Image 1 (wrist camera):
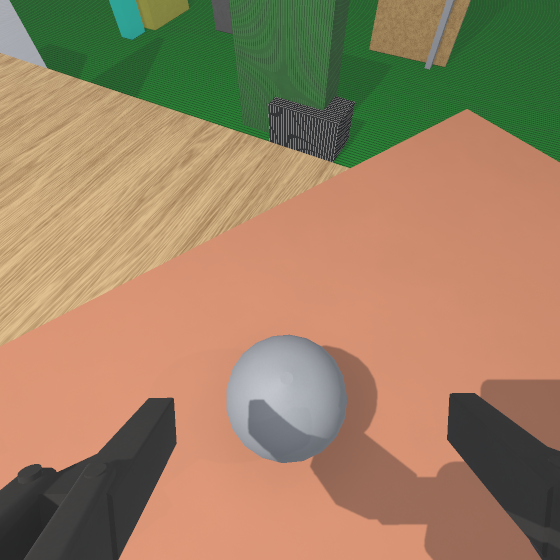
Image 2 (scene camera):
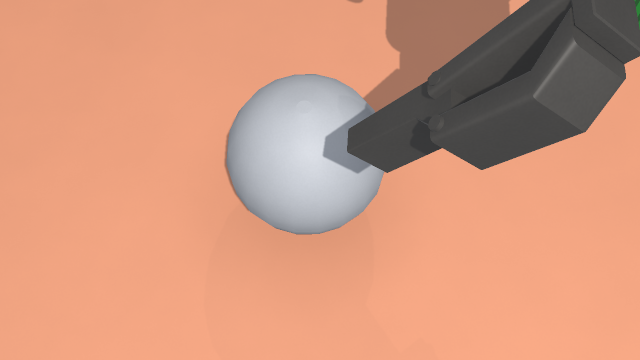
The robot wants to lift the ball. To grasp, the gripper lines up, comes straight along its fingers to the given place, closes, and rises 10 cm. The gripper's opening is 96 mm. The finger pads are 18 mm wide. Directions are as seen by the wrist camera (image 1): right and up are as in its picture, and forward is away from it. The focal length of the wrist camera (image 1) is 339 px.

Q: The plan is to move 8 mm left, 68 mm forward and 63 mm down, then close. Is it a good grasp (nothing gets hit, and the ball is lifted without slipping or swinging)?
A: No.

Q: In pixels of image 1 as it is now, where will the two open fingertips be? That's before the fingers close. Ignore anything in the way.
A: [199, 483] and [373, 481]
